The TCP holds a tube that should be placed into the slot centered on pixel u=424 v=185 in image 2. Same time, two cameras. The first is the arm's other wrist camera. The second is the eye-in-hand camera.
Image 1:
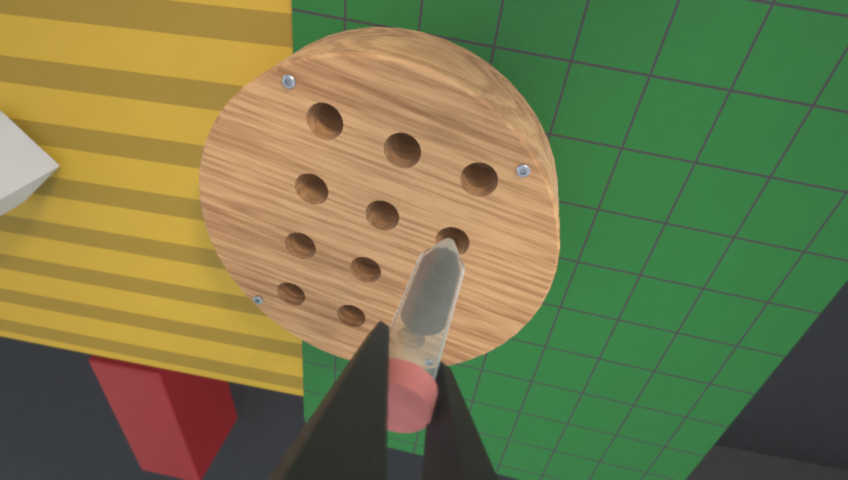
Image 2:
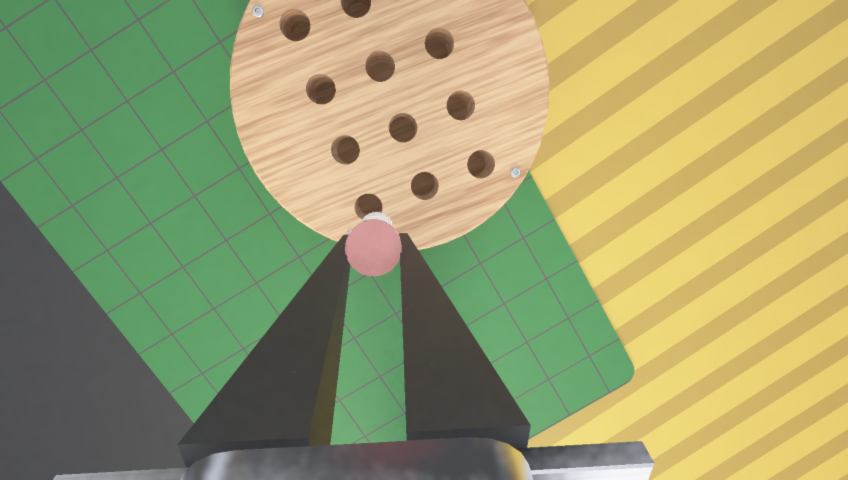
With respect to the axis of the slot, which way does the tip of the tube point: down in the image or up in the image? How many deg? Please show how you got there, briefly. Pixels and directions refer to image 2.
Tip at [377, 226]
50 mm back along its center line: [375, 239]
If it were straight, that would be at [372, 244]
The difference has a component of 4.6 px up in the image
At about 2.39 px/mm, that's 4.6 / 2.39 = 1.9 mm
Its rear end leans asin(1.9 / 50) = 2° that way, so its tip points down in the image
=> down, 2 degrees
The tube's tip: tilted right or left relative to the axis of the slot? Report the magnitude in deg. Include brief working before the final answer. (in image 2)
Tip at [377, 226]
50 mm back along its center line: [375, 239]
If it were straight, that would be at [372, 244]
The difference has a component of 2.6 px right
At about 2.44 px/mm, that's 2.6 / 2.44 = 1.1 mm
Its rear end leans asin(1.1 / 50) = 1° that way, so its tip points left
=> left, 1 degree
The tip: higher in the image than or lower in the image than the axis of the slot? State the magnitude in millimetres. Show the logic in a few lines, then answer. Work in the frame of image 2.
Tip at [377, 226], slot at [424, 185]
Gap along the axis ≈ 65.9 mm
Pushed straight in, it lands at [380, 211]
Its miss has a component of 25.0 px down in the image
Scale that way ≈ 1.53 px/mm
Offset = 25.0 / 1.53 = 16.3 mm
=> lower, 16.3 mm
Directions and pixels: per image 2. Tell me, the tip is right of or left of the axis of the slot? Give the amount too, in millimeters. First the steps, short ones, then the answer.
Tip at [377, 226], slot at [424, 185]
Gap along the axis ≈ 65.9 mm
Pushed straight in, it lands at [380, 211]
Its miss has a component of 44.1 px left
Scale that way ≈ 1.53 px/mm
Offset = 44.1 / 1.53 = 28.8 mm
=> left, 28.8 mm
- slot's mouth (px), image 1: [402, 150]
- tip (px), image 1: [448, 242]
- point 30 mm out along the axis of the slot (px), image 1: [386, 179]
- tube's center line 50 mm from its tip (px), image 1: [416, 338]
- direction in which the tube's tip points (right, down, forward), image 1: [0.22, -0.58, 0.78]
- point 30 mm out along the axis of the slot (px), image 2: [427, 189]
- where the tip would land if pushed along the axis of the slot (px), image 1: [469, 166]
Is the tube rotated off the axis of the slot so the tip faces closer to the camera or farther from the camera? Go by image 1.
closer
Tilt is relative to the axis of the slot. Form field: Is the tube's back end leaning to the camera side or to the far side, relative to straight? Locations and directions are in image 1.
The back end leans 2° to the far side.
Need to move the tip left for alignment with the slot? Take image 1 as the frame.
yes
